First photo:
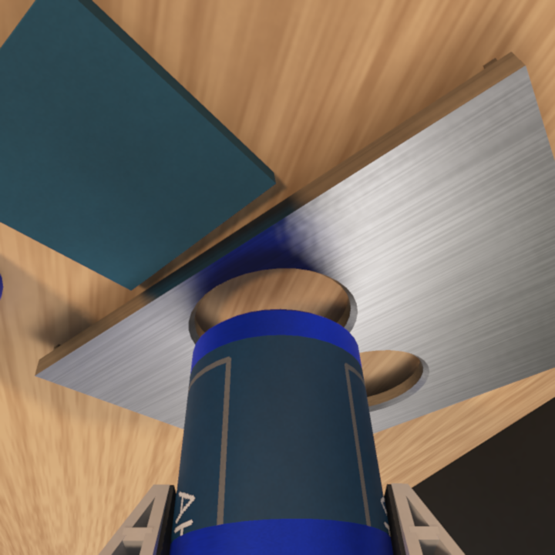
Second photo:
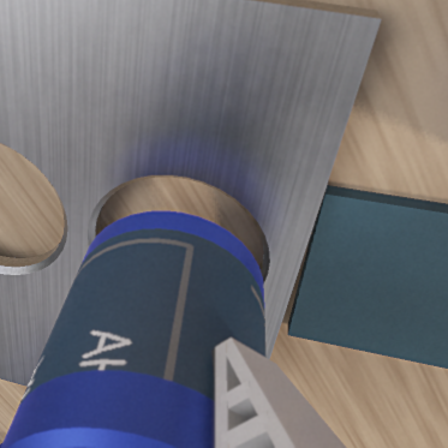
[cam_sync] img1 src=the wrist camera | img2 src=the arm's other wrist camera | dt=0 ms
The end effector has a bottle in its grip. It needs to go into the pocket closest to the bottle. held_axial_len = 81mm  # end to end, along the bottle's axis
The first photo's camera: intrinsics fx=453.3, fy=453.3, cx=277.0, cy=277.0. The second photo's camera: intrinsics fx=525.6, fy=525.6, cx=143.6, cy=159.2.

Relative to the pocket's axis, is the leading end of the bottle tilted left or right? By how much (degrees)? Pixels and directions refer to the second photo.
Left, 3°
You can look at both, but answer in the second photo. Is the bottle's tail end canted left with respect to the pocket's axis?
No
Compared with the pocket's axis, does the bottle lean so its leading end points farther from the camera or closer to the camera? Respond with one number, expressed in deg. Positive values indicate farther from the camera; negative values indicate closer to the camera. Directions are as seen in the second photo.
4
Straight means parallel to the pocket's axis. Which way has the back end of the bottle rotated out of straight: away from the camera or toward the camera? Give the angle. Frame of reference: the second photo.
Toward the camera, 4°
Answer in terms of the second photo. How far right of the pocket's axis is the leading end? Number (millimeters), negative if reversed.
1.4
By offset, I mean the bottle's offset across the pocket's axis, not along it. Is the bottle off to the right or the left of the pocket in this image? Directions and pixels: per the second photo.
The right
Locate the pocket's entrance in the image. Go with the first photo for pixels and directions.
[274, 325]
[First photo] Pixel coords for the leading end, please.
[276, 355]
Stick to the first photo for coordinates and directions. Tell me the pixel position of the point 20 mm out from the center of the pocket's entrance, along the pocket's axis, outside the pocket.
[280, 376]
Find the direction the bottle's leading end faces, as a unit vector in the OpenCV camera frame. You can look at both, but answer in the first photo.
[-0.02, -0.75, 0.66]
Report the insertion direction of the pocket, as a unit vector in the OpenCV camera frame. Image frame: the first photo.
[-0.11, -0.75, 0.65]
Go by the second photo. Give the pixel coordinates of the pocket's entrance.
[175, 252]
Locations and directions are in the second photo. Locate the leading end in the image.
[171, 282]
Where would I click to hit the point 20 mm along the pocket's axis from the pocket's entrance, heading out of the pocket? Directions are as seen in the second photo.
[162, 298]
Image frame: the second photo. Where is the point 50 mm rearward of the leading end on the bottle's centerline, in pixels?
[140, 436]
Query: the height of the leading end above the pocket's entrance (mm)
12.7 mm
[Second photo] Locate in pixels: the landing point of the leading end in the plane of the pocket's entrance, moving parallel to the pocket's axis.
[179, 254]
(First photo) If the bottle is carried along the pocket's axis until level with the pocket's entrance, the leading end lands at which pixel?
[272, 323]
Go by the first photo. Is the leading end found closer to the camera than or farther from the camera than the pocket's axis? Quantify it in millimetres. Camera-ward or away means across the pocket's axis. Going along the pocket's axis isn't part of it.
Closer, 1.3 mm
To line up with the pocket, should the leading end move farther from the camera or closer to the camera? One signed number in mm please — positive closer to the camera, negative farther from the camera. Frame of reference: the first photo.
-1.3
